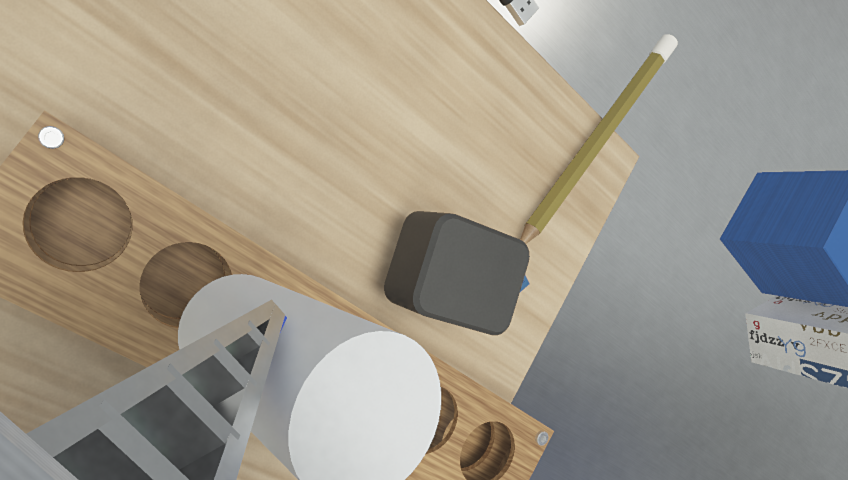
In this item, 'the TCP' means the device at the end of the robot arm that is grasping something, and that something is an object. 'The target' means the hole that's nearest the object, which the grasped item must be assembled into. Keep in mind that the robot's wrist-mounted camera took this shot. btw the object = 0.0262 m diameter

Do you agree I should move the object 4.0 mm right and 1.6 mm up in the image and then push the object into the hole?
No. That move goes the wrong way. Swing the object's tail end 8° left, pivoting on its tip. Shift the object 4.0 mm left and 1.6 mm up in the image. Then guide it straight in.
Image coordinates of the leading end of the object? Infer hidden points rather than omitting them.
(235, 329)
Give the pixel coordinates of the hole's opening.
(187, 285)
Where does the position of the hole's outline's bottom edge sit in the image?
(189, 328)
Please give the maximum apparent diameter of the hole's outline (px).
94 px
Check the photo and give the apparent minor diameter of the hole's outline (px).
86 px
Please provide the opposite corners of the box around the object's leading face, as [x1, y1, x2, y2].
[183, 279, 283, 378]
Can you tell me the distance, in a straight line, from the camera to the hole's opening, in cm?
20.4 cm
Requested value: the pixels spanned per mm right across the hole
3.3
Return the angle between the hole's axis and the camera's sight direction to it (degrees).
11°
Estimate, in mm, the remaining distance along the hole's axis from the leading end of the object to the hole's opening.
Unclear from nearly end-on: about 49 to 70 mm. A side view would settle it.
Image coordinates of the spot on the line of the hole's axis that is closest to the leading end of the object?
(217, 324)
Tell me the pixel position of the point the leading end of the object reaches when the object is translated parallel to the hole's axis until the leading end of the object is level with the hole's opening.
(201, 289)
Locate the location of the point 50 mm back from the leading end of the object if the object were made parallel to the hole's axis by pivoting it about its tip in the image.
(294, 395)
